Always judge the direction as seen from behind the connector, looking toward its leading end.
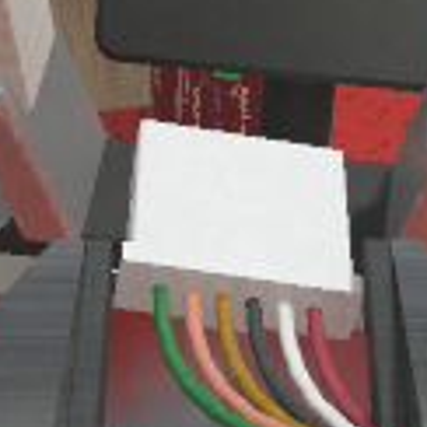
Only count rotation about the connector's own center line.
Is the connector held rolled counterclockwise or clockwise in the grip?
clockwise
